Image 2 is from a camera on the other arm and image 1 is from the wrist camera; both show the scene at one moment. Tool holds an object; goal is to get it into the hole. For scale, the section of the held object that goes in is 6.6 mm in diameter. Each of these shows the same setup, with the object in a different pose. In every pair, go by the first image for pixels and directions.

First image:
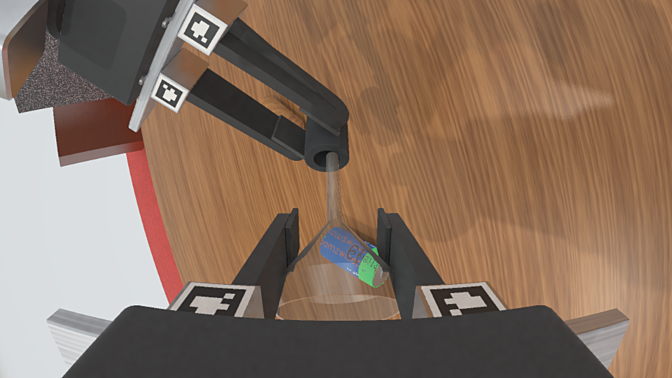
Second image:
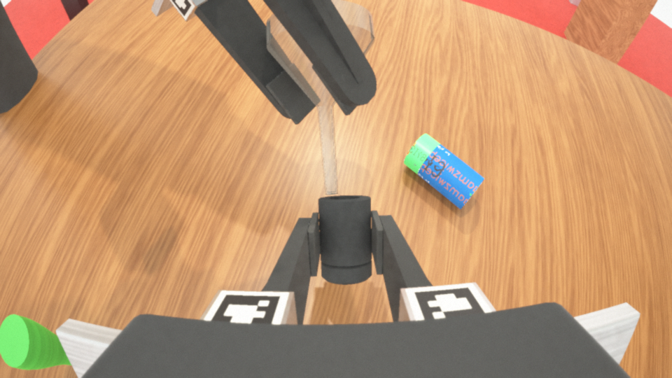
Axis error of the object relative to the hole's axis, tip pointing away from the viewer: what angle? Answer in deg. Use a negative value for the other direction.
2

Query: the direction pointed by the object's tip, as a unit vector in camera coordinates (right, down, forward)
[-0.04, -0.81, 0.58]

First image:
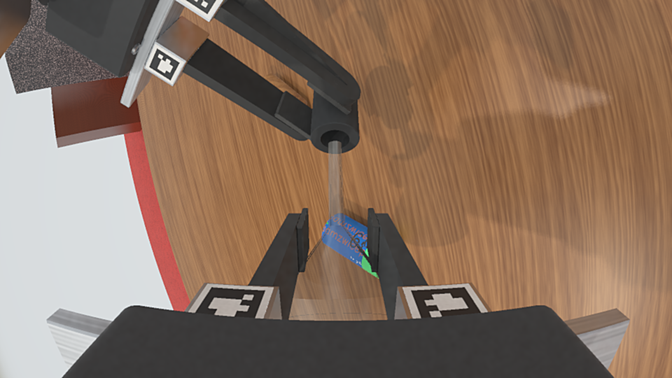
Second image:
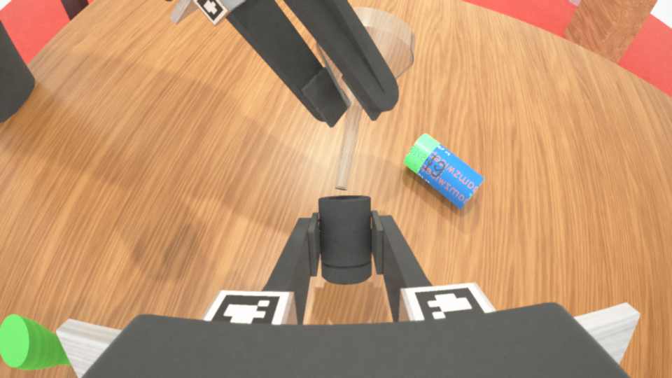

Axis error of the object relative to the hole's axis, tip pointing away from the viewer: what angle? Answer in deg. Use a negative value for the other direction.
-17

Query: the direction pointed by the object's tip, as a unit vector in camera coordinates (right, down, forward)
[-0.02, -0.97, 0.25]

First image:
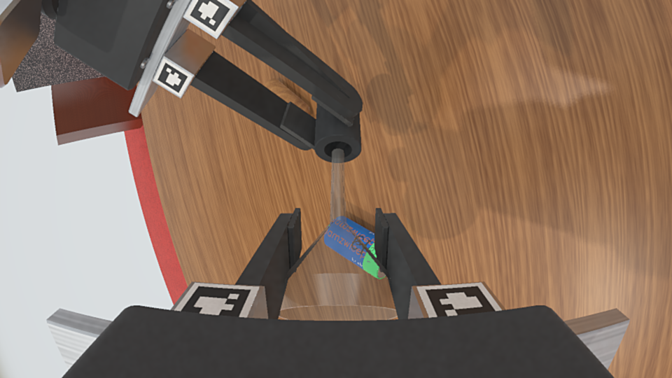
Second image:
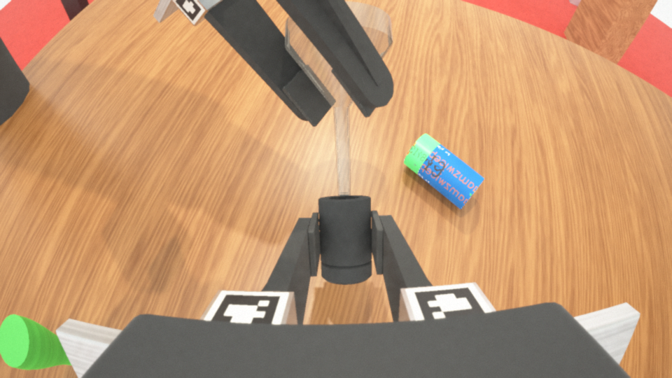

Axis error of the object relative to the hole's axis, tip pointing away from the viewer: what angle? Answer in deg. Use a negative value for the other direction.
0

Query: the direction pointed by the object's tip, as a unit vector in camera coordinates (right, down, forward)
[0.00, -0.86, 0.51]
